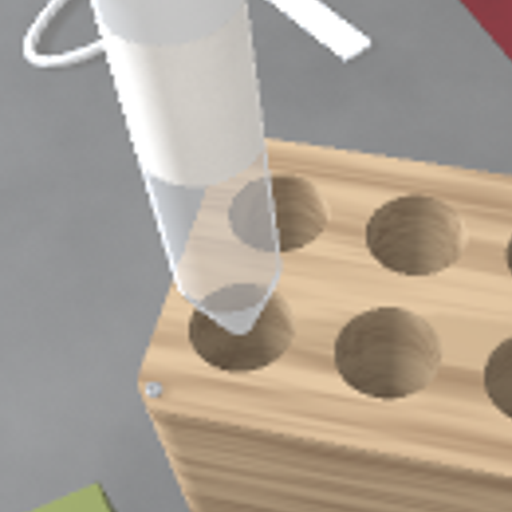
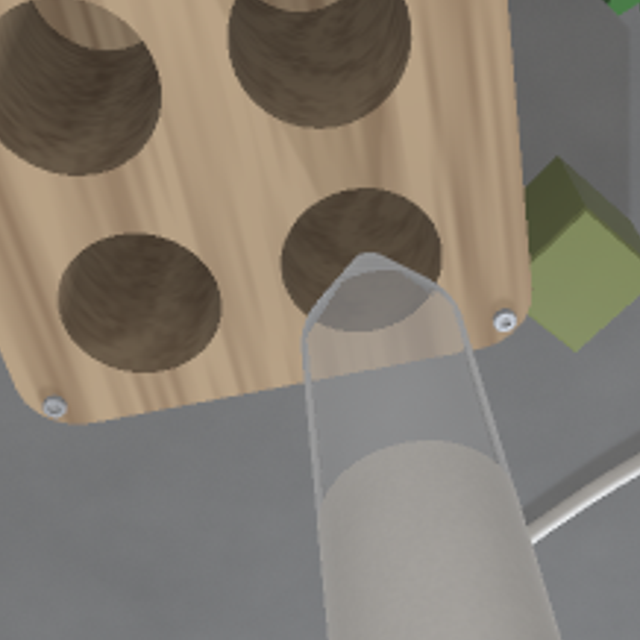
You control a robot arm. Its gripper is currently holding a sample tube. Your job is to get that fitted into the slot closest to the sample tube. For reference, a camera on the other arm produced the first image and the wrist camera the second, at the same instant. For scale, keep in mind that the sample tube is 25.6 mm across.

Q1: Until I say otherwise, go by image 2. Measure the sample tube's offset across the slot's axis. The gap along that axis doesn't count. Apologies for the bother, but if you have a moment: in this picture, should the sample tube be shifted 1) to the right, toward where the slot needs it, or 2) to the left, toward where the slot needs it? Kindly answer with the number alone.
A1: 2
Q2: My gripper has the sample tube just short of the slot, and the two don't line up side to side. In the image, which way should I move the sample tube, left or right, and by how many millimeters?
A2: Left, 1 mm
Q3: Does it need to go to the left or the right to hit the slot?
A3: left
